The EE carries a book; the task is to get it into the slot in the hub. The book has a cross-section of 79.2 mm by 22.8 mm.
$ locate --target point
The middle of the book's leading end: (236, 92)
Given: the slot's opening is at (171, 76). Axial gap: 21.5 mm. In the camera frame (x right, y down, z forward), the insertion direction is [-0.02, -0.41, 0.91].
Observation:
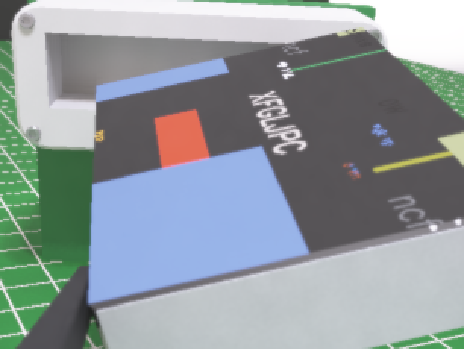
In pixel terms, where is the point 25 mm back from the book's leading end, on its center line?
(249, 122)

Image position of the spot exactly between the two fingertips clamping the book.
(316, 274)

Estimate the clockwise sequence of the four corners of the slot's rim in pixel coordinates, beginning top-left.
(45, 32), (298, 44), (292, 118), (48, 107)

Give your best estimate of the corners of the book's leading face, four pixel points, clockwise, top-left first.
(98, 87), (359, 29), (365, 96), (117, 152)

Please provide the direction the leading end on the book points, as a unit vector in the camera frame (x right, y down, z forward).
[-0.14, -0.52, 0.84]

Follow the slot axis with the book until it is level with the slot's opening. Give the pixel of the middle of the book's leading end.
(234, 79)

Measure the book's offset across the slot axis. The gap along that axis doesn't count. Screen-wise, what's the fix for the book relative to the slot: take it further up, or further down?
Take it further up on the screen.

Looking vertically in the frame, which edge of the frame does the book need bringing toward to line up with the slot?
The top edge

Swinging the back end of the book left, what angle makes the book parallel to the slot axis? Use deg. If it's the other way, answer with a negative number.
6

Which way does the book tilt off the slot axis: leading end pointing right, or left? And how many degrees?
left, 6°

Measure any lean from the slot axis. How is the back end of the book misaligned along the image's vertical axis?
Tilted down

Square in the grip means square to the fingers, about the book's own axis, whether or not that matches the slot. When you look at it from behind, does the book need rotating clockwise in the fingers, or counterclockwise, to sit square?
clockwise

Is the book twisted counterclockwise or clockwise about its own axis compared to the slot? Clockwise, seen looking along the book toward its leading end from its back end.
counterclockwise
